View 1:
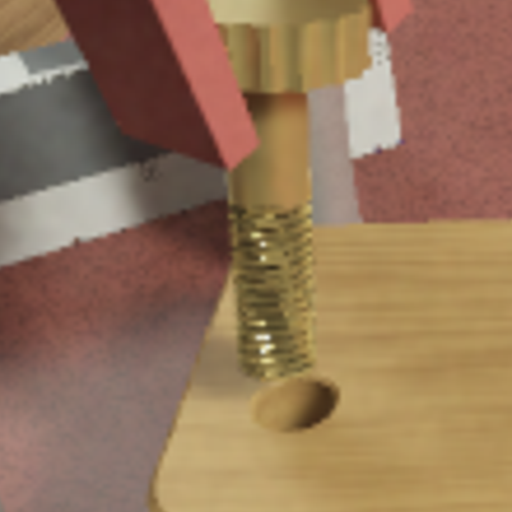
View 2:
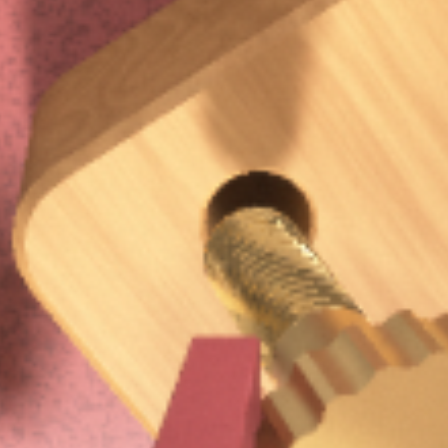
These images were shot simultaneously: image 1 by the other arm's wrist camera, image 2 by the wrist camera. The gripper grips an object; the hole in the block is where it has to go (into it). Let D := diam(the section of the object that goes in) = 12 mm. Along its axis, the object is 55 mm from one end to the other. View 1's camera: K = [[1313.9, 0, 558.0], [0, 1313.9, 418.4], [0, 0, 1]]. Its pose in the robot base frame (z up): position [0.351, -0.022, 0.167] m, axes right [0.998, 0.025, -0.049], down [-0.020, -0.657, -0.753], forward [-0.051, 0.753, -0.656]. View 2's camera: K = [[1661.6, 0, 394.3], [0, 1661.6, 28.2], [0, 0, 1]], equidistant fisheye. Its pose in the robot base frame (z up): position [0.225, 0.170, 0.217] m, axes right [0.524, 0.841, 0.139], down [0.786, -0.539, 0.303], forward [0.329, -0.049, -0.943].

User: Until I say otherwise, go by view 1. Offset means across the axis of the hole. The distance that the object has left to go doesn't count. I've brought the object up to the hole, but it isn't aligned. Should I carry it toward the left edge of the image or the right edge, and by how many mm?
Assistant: The right edge, 1.1 mm
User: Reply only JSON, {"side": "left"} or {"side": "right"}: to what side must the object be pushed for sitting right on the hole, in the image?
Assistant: {"side": "right"}
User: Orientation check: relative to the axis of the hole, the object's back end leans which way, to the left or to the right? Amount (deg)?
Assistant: Right, 9°
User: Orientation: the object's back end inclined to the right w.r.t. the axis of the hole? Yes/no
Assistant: Yes
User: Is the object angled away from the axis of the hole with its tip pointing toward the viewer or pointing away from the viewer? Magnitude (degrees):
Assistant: Toward, 9°
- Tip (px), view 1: (277, 365)
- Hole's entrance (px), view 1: (294, 401)
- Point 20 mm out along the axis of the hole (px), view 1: (269, 298)
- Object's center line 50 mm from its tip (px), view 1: (262, 33)
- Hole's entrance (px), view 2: (258, 222)
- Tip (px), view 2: (251, 252)
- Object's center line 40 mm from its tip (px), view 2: (369, 419)
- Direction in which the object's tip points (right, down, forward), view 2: [-0.35, -0.28, 0.89]
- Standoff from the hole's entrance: 0.0083 m
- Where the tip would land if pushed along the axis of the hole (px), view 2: (246, 222)
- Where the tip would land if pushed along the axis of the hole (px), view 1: (287, 406)
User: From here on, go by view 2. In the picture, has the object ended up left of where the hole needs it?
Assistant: Yes
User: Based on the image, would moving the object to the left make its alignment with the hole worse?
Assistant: Yes
